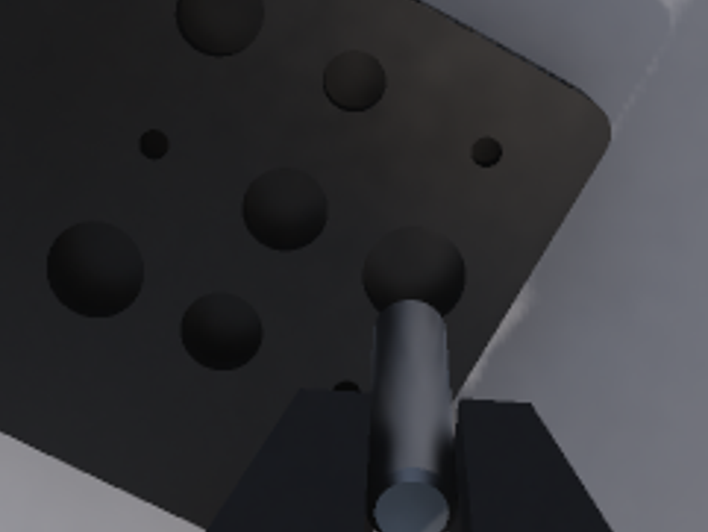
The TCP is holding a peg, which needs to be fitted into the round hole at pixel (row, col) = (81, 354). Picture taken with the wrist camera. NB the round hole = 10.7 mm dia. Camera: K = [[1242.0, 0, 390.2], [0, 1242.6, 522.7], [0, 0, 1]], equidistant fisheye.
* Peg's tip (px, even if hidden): (409, 330)
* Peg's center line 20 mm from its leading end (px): (410, 410)
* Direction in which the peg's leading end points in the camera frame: [0.01, -0.56, 0.83]
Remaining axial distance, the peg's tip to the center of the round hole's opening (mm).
Unclear from nearly end-on: probably 62 to 85 mm. A look from the side would help.
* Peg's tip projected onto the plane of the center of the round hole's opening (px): (405, 200)
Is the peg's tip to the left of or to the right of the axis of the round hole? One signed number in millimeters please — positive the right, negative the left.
8.7
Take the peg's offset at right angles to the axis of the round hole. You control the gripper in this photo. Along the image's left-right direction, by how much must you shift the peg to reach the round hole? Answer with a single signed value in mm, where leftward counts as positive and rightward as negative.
+8.7 mm
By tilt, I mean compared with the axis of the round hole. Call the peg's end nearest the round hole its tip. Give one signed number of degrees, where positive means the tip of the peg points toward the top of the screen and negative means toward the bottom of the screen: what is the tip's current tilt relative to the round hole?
6
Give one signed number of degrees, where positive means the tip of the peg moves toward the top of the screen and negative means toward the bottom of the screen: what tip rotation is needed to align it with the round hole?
-6
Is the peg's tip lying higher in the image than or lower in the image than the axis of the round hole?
Lower
